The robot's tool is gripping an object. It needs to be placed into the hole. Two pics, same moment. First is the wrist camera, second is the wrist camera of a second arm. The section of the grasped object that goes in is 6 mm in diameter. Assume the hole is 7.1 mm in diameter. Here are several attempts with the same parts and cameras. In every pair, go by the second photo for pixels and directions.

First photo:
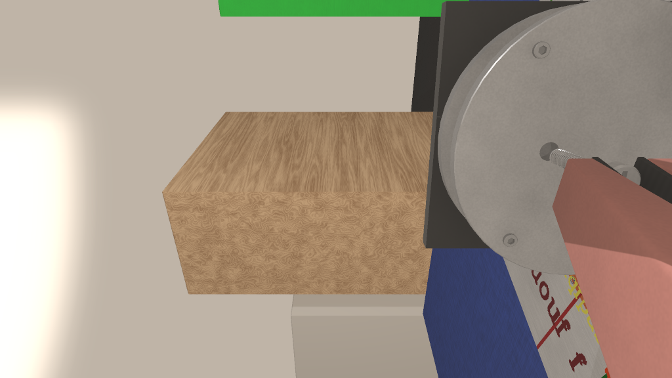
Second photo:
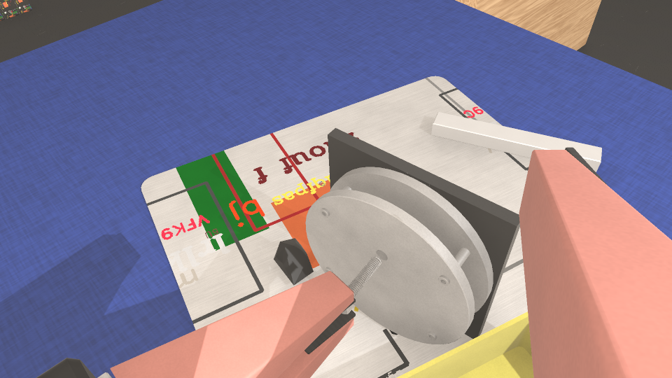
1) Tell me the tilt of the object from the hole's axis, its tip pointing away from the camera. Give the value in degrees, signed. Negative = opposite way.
-1

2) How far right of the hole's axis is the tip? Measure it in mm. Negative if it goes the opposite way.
0
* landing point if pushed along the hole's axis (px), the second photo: (380,256)

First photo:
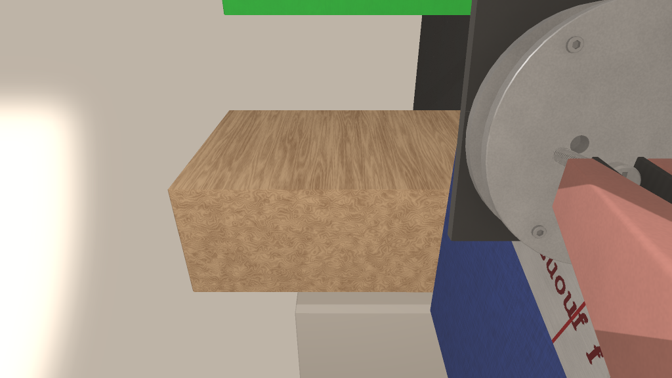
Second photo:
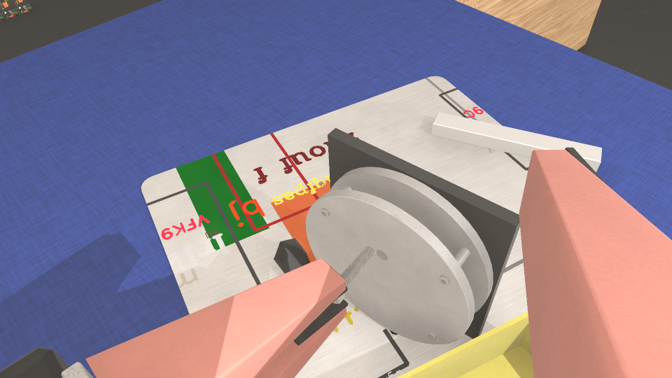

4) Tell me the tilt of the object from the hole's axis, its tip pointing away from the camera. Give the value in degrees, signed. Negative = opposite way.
0

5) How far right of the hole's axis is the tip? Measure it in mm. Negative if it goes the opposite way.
-6
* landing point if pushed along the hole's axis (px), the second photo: (379,240)

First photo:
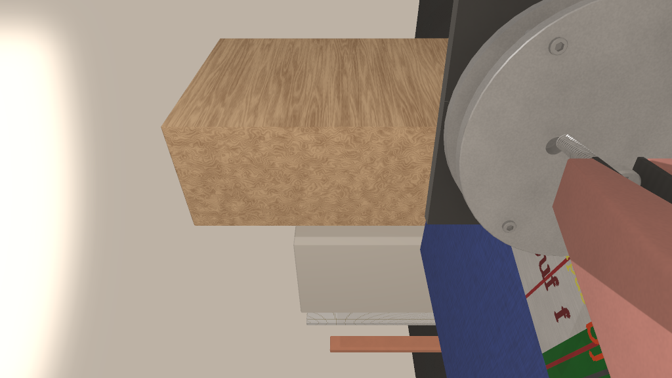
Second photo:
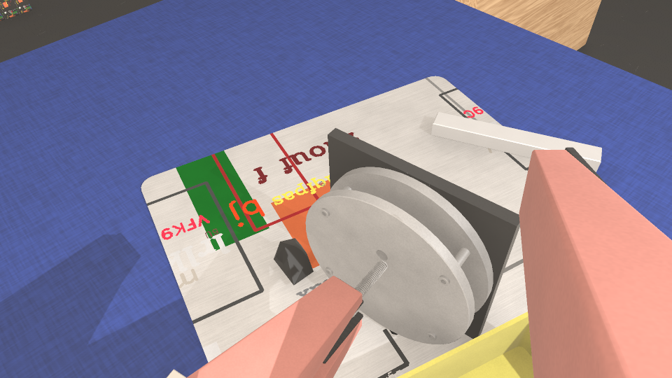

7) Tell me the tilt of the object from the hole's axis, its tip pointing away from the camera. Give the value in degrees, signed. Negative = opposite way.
0

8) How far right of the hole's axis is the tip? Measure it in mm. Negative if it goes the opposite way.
3
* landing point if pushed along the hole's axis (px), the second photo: (387,258)
